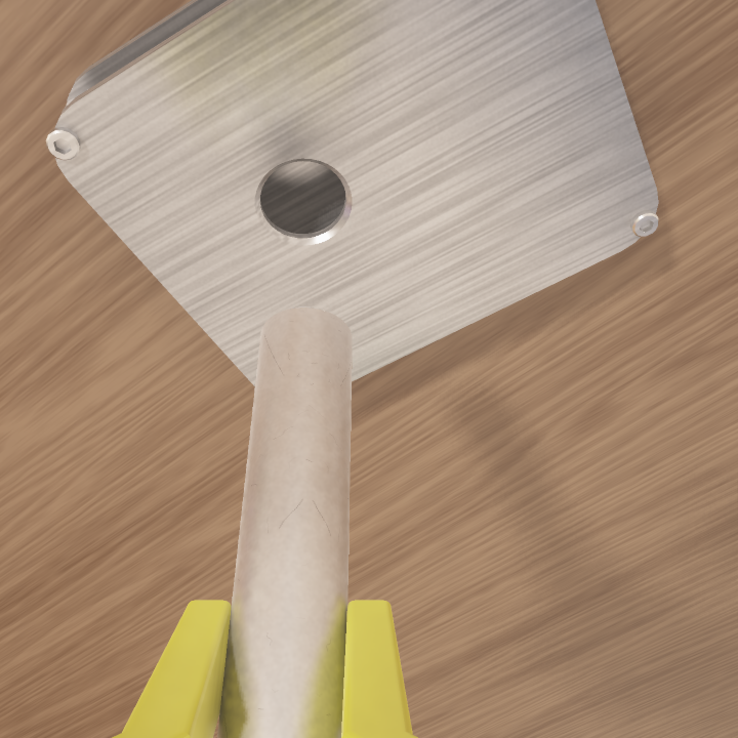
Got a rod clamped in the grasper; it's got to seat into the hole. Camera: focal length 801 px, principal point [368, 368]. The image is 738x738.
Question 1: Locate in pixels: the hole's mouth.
[303, 203]
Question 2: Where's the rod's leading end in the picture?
[307, 330]
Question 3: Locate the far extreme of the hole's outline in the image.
[307, 240]
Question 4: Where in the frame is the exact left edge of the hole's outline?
[260, 207]
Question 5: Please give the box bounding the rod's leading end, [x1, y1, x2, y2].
[271, 307, 342, 352]
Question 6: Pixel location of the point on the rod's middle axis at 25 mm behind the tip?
[300, 435]
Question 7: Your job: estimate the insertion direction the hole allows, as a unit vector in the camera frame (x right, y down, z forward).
[-0.11, -0.65, 0.75]
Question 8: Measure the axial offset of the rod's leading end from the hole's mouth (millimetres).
41.9
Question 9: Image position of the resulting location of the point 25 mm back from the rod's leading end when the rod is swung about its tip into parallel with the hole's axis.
[314, 417]
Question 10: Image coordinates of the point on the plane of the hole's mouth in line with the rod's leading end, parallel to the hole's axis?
[297, 223]
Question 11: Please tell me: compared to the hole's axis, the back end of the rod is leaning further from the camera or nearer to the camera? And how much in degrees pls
11.3 deg further
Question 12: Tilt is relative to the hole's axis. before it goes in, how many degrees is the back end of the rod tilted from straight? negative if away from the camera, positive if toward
-11.3°
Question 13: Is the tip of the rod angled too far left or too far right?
Too far right
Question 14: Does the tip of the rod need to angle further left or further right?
Further left
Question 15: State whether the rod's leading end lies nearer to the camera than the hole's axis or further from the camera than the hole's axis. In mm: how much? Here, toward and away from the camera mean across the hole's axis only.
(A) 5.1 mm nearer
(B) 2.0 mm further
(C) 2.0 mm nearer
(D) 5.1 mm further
D
